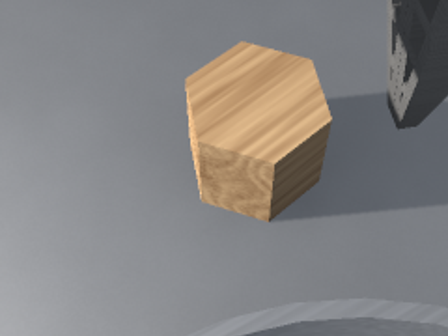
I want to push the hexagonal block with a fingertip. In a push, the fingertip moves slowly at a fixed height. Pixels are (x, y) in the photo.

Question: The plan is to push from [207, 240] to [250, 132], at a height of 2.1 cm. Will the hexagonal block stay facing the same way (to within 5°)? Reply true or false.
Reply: true
